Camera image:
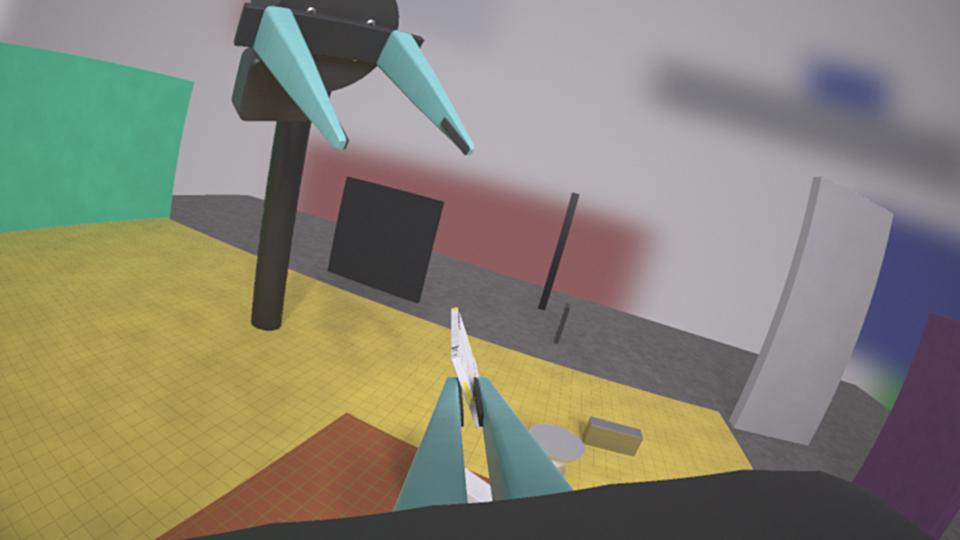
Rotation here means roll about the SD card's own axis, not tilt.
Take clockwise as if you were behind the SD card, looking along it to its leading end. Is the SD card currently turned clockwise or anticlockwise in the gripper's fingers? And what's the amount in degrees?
anticlockwise, 18 deg
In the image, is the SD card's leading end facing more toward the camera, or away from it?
away
